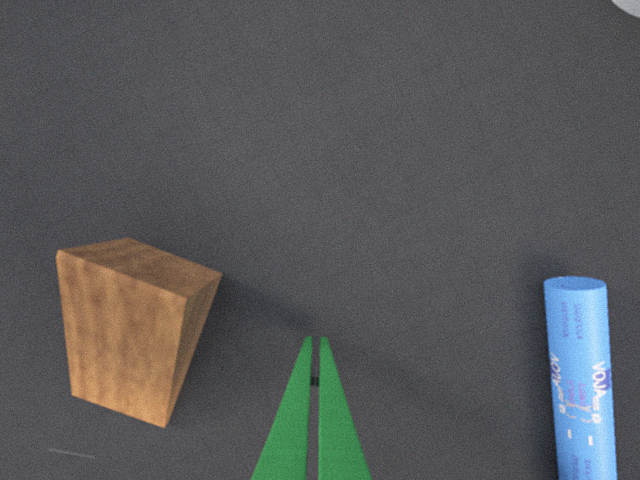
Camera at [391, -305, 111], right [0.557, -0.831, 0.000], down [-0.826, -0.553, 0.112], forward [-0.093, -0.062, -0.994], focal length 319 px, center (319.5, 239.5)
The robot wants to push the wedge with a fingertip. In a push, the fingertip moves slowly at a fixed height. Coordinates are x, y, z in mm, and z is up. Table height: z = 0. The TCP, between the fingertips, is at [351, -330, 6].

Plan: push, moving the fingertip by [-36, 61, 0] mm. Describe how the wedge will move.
It slides, and turns clockwise by about 40° (seen from above).
